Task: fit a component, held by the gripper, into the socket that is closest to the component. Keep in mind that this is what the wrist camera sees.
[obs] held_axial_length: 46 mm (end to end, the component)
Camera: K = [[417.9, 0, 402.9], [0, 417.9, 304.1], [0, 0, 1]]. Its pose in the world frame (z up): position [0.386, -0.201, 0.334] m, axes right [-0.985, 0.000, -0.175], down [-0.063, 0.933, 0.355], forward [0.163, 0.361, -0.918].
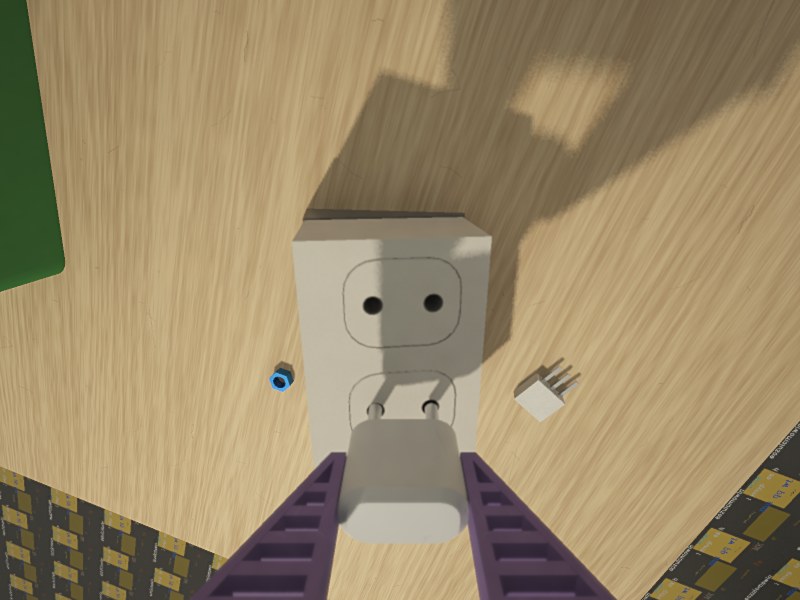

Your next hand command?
Tilt the component's back end 7° to the right, pivoting on its tip. Move the component 1.4 mm away from the viewer. Then slide it straight in.
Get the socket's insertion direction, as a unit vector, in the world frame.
[0.29, 0.00, -0.96]
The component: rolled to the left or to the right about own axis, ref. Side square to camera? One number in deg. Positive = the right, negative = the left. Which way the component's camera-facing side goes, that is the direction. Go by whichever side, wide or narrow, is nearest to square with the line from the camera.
0
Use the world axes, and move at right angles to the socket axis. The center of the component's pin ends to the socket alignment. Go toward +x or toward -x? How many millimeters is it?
0.1 mm -x
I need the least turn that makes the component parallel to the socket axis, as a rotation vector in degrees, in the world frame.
[0, -7, 0]
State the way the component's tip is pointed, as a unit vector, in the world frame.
[0.17, 0.00, -0.98]
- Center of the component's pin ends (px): (403, 408)
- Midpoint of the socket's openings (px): (403, 409)
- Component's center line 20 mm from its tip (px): (403, 448)
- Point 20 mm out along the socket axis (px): (411, 448)
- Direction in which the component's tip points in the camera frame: [0.00, -0.36, 0.93]
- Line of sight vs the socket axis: 36°
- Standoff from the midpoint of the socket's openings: 1.5 mm
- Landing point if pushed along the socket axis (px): (402, 405)
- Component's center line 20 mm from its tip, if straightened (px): (411, 447)
